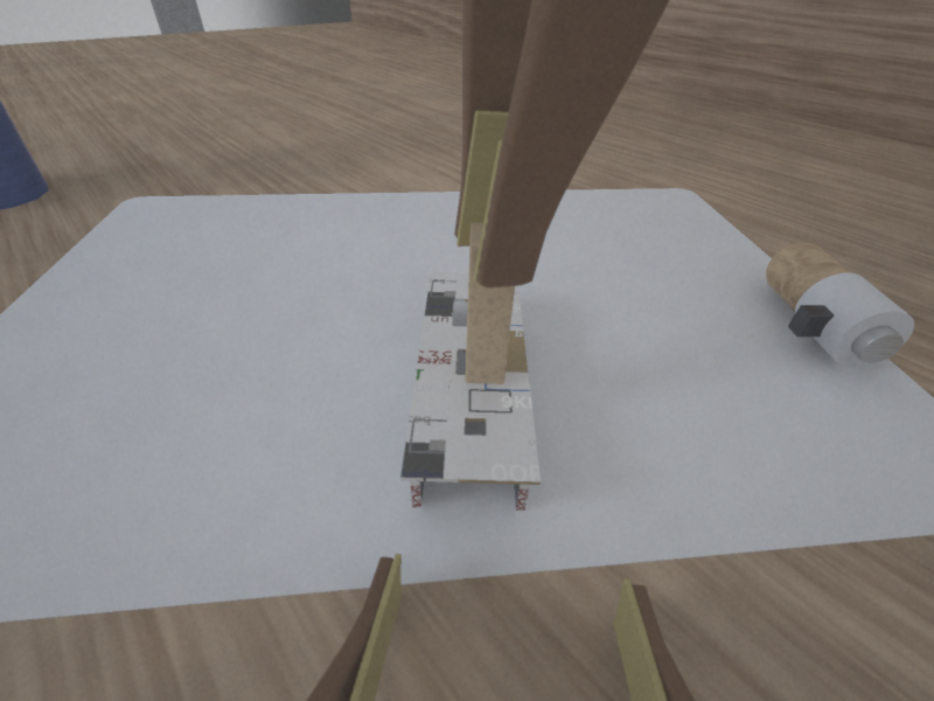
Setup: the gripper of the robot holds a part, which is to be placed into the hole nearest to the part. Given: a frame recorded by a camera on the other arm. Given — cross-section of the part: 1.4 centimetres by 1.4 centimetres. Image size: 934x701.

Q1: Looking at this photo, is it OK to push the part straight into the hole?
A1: Not yet. Shift the part 0.34 cm to the left and 0.49 cm further from the camera. Then slide it straight in.

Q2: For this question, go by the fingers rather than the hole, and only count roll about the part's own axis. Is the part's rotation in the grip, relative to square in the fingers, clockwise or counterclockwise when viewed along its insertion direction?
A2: Clockwise

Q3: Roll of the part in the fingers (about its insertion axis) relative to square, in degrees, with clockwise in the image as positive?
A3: 17.5°
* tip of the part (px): (484, 371)
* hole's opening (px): (475, 361)
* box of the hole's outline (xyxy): [456, 348, 495, 375]
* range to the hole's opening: 17.7 cm
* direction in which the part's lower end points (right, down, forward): [-0.03, 0.76, 0.66]

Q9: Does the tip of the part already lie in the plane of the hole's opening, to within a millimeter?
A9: yes
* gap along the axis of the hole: 0.02 cm
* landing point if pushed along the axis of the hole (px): (484, 371)
